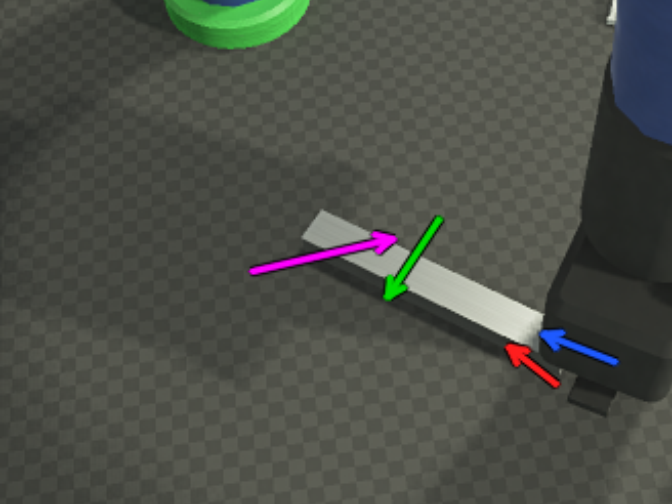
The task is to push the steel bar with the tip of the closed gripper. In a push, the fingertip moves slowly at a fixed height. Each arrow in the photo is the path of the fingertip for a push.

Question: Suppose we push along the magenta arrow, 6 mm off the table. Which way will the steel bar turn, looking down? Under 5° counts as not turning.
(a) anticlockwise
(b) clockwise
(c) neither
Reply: b
